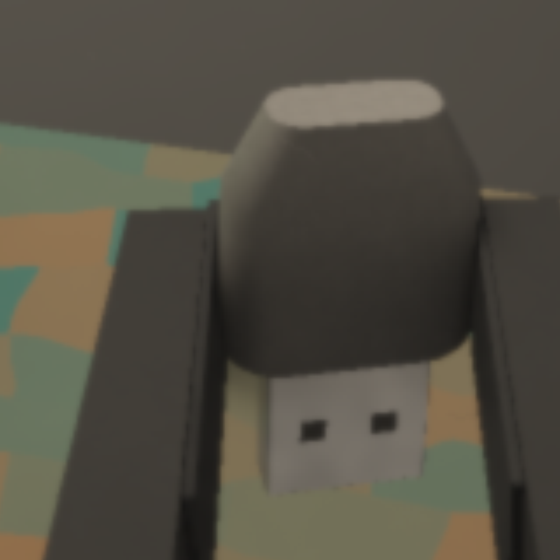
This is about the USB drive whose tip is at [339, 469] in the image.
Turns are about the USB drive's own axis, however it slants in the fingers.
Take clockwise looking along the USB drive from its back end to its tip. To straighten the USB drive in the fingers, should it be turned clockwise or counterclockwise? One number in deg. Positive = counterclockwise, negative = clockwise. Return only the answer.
-11

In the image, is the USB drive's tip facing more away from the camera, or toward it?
Away

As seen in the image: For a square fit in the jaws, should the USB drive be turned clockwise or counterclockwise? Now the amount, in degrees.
Clockwise, 11°
